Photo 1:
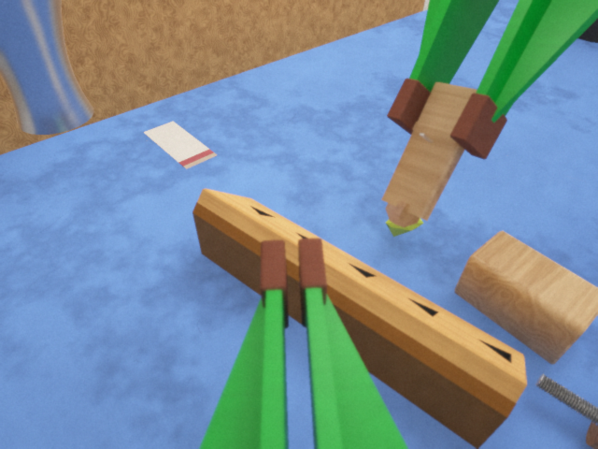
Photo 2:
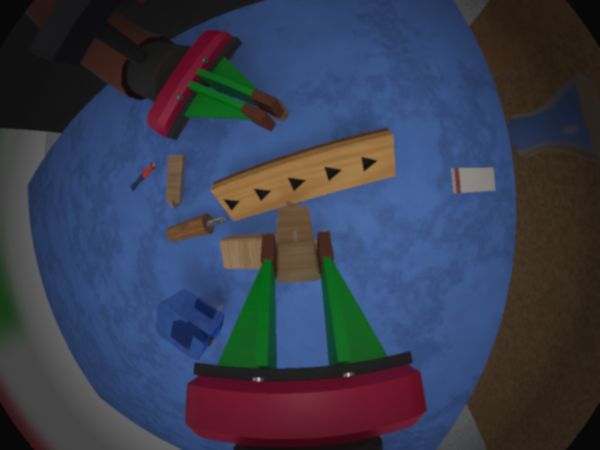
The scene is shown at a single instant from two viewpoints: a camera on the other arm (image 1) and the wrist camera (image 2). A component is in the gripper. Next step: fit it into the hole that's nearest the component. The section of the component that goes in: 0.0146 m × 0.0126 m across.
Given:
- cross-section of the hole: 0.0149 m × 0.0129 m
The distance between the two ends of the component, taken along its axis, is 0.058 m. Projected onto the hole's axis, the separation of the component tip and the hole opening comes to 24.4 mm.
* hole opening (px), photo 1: (363, 271)
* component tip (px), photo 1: (396, 224)
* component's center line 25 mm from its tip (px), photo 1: (424, 168)
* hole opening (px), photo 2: (295, 183)
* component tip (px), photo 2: (292, 204)
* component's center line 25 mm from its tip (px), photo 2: (294, 231)
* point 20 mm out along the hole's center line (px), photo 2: (297, 199)
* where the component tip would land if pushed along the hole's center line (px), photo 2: (291, 184)
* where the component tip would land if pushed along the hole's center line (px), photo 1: (370, 275)
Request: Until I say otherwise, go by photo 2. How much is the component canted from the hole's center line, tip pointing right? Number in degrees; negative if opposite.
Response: -1
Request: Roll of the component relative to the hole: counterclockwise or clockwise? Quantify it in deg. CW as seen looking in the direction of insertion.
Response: 17 degrees clockwise
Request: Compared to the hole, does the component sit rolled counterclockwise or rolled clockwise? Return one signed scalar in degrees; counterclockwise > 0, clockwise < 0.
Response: -17
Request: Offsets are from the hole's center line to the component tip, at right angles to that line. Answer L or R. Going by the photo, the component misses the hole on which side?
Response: L
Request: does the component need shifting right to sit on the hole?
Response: yes
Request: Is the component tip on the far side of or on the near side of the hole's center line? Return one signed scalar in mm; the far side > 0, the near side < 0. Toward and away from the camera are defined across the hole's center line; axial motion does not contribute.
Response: 0.9
